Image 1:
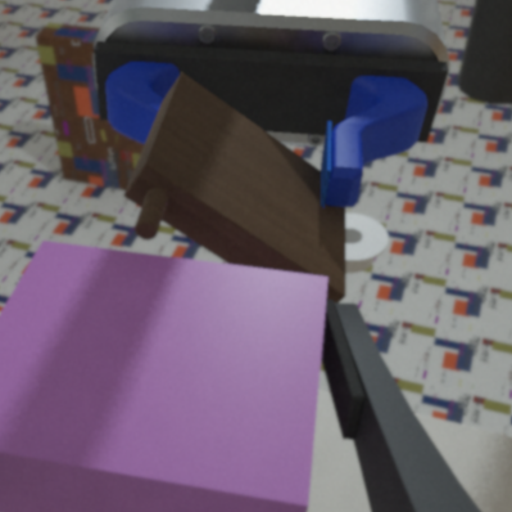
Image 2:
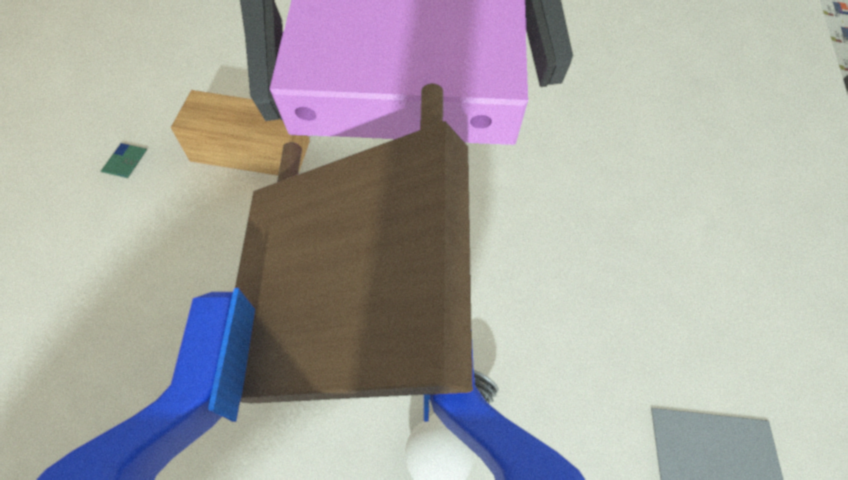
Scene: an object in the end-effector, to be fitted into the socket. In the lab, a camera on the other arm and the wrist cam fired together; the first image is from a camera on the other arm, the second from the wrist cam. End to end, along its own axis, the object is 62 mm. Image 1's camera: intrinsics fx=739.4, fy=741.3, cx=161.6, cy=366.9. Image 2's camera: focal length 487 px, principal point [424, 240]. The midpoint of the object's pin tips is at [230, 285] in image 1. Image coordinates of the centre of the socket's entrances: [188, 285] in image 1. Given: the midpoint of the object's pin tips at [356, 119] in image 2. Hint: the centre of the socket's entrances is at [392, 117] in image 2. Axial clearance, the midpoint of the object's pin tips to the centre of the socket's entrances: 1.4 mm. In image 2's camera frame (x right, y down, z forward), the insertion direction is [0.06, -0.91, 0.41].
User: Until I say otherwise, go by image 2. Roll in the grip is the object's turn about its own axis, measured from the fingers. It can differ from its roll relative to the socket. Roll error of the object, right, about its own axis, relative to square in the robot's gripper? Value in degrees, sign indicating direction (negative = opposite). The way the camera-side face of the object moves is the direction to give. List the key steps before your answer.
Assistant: Across its leading end, its midline runs from [286, 148] to [441, 85]
Square in the fingers, that would run from [258, 118] to [454, 121]
So it's rolled about 32° left
=> -32
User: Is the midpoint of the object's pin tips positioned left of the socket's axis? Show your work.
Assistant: Leading end at [356, 119], socket at [392, 117]
Gap along the axis ≈ 1.4 mm
Pushed straight in, it lands at [357, 115]
Its miss has a component of 35.8 px left
Scale that way ≈ 4.28 px/mm
Offset = 35.8 / 4.28 = 8.4 mm
=> yes
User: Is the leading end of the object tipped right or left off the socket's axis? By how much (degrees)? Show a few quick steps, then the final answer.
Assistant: Leading end at [356, 119]
50 mm back along its center line: [335, 330]
If it were straight, that would be at [326, 330]
The difference has a component of 9.3 px right
At about 5.27 px/mm, that's 9.3 / 5.27 = 1.8 mm
Its tail end leans asin(1.8 / 50) = 2° that way, so its leading end points left
=> left, 2 degrees
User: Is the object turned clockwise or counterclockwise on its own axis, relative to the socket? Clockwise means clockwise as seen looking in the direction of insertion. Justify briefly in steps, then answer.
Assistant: Across its leading end, its midline runs from [286, 148] to [441, 85]
Matched to the socket, that would run from [258, 118] to [454, 121]
So it's rolled about 32° counterclockwise
=> counterclockwise
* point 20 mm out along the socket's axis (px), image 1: [205, 232]
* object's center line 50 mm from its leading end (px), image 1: [251, 167]
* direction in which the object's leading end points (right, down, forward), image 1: [-0.17, 0.68, -0.71]
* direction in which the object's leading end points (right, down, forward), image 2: [0.02, -0.91, 0.41]
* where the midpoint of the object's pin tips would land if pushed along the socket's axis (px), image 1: [229, 289]
